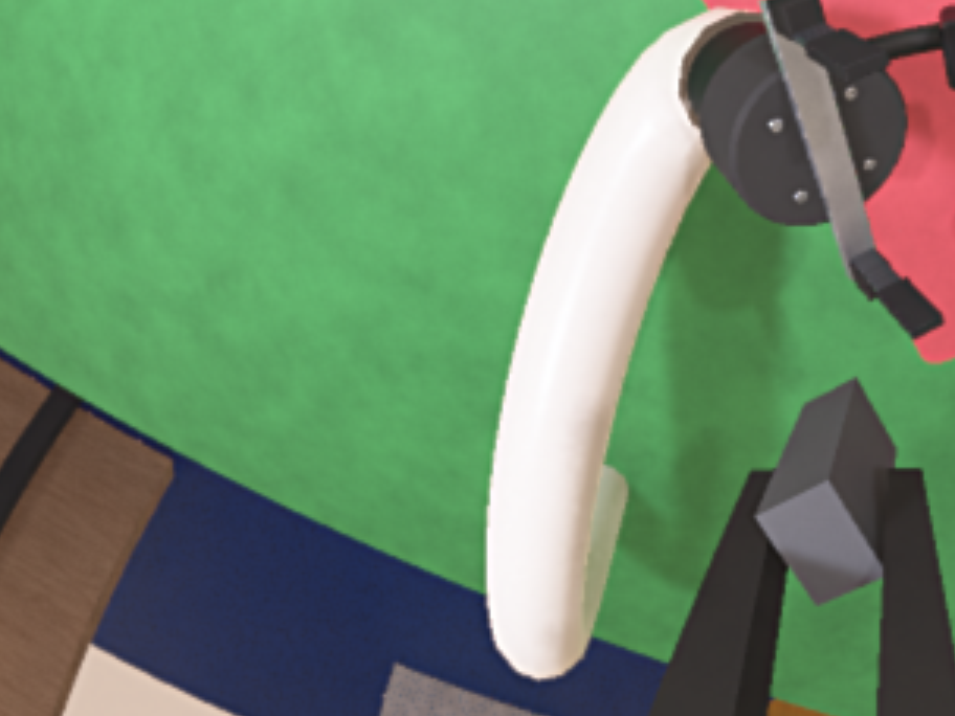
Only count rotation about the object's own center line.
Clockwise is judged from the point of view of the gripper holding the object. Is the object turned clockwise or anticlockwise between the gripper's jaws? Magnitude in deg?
anticlockwise, 27°

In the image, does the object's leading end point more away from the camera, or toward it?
away

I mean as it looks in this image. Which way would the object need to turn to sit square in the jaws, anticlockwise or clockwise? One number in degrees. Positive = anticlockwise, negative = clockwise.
-27

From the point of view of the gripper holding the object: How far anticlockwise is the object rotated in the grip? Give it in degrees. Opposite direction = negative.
+27
